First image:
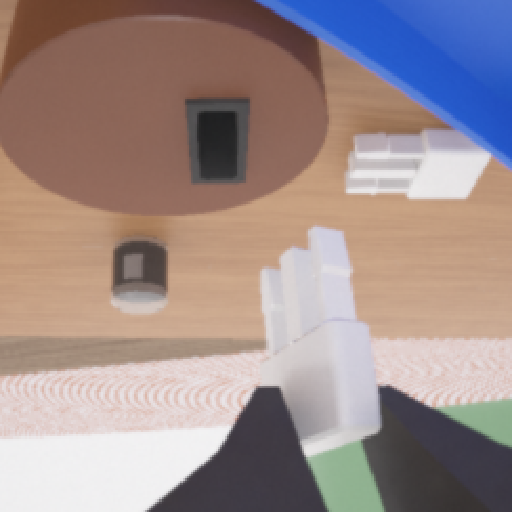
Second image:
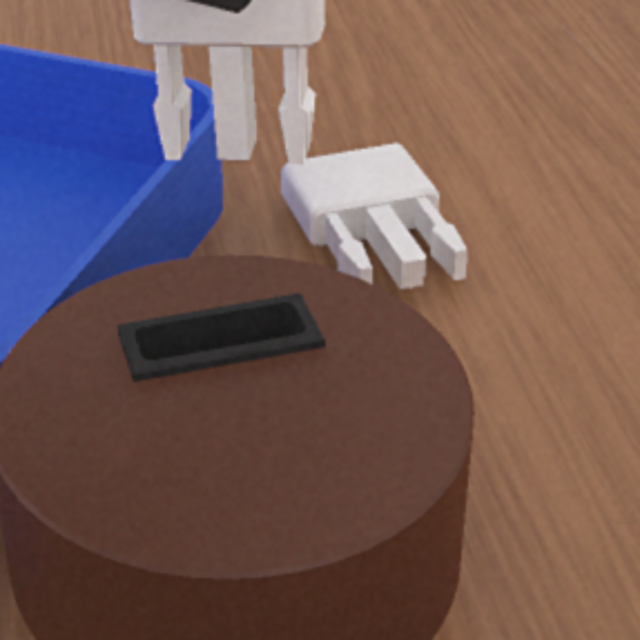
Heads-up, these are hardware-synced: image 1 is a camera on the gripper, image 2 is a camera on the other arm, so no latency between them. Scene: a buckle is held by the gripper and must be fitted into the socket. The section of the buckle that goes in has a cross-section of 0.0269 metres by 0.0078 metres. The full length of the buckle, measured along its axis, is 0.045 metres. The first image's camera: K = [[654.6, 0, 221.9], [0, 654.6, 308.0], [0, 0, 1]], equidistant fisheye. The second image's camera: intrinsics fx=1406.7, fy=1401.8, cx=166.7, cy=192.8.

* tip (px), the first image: (299, 252)
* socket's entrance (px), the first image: (218, 148)
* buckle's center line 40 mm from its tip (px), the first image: (319, 423)
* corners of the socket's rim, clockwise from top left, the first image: (196, 111), (239, 110), (236, 179), (199, 180)
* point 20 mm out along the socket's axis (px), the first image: (220, 222)
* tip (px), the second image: (237, 151)
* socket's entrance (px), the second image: (219, 330)
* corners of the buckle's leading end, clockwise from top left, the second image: (174, 137), (310, 142), (304, 165), (164, 159)
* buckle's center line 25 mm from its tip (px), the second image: (228, 18)
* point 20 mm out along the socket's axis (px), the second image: (216, 233)
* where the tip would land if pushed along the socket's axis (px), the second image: (240, 262)
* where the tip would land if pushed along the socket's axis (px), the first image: (292, 166)

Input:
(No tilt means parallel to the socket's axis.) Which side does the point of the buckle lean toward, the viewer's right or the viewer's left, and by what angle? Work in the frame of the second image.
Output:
The viewer's right, 2°

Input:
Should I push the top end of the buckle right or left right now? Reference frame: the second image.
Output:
Right

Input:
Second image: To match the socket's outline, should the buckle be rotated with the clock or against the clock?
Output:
against

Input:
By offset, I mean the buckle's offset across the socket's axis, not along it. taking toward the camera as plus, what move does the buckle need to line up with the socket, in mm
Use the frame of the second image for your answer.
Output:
+19.9 mm

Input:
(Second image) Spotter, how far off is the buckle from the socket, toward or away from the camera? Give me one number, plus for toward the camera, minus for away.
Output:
-19.9 mm

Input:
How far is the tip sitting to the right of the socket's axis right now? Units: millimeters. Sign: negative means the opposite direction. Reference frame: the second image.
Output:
4.0

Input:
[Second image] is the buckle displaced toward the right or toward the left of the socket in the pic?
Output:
toward the right

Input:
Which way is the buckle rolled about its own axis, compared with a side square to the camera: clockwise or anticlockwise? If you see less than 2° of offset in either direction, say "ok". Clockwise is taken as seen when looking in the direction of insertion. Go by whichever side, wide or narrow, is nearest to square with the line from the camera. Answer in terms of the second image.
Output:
clockwise

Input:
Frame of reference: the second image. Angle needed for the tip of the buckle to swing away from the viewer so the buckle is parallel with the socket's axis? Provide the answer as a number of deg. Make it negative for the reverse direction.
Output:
1

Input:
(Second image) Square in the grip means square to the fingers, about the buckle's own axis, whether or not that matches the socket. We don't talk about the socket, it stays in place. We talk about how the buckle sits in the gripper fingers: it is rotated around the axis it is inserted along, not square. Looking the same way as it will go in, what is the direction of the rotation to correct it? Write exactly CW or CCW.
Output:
CCW

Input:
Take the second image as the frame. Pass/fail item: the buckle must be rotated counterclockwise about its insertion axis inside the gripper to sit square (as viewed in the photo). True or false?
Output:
True
